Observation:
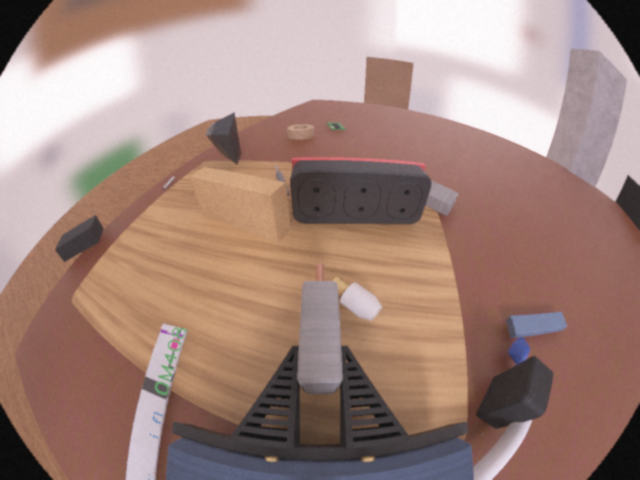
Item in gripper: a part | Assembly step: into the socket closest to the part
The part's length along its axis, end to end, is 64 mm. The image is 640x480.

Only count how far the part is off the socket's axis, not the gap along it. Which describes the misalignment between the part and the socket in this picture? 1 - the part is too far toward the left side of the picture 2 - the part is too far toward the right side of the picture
2
